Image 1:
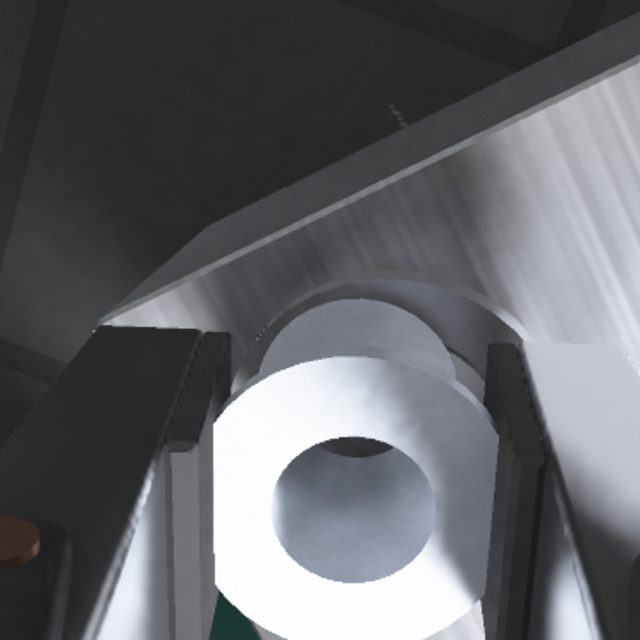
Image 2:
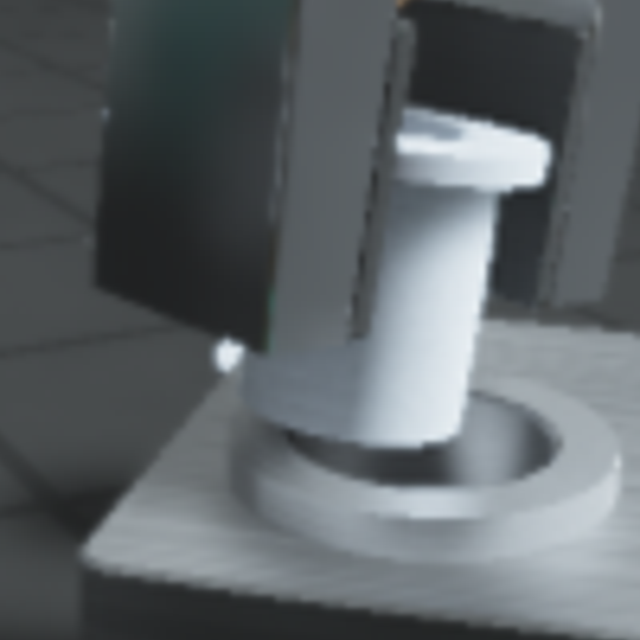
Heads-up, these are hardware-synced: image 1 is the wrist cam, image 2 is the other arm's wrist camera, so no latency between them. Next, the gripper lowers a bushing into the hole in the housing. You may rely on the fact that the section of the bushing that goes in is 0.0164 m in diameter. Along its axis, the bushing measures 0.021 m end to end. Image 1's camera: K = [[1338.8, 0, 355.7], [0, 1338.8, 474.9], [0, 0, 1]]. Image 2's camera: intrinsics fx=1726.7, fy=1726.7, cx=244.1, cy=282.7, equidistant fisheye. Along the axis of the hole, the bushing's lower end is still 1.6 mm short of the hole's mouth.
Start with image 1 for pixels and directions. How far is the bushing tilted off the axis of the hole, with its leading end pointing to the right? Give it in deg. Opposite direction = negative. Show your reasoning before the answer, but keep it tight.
Leading end at (357, 395)
20 mm back along its center line: (353, 505)
If it were straight, that would be at (316, 491)
The difference has a component of 39.3 px to the right
At about 14.77 px/mm, that's 39.3 / 14.77 = 2.7 mm
Its back end leans asin(2.7 / 20) = 8° that way, so its leading end points to the left
Answer: -8

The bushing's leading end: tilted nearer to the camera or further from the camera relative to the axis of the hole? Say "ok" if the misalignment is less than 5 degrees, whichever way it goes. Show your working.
If it were straight, the bushing would be seen about 21° from end-on
It's seen about 22° from end-on
Its back end leans 22 - 21 = 1° further from the camera, so its leading end points nearer to the camera
Answer: ok

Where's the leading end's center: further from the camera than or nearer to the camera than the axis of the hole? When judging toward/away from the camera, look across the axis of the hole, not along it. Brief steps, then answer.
Image 1: leading end at (357, 395), hole at (391, 447)
Image 2: leading end at (348, 405), hole at (424, 433)
Let g be the gap along the axis, d the offset away from image 1's camera, and s the offset to the right in image 1
s ≈ -4.1 mm
In image 1 it looks -3.2 mm out along the axis: 0.38 g + 0.92 d + 0.05 s = -3.2
In image 2 it looks 1.8 mm out along the axis: 0.92 g - 0.31 d + 0.22 s = 1.8
Solving: g = 1.6 mm, d = -3.9 mm
Answer: nearer
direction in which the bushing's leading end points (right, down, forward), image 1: [0.02, -0.43, 0.90]
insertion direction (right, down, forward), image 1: [0.14, -0.38, 0.91]
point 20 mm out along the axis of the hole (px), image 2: (437, 165)
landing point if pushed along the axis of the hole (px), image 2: (347, 425)
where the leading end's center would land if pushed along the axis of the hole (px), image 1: (360, 389)

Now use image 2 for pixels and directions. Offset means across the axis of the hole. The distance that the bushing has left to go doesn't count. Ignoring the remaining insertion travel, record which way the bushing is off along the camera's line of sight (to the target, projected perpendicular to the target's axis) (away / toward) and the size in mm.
Away, 0.9 mm

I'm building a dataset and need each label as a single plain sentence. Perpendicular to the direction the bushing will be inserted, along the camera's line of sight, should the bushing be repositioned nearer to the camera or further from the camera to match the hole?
It should be repositioned nearer to the camera.
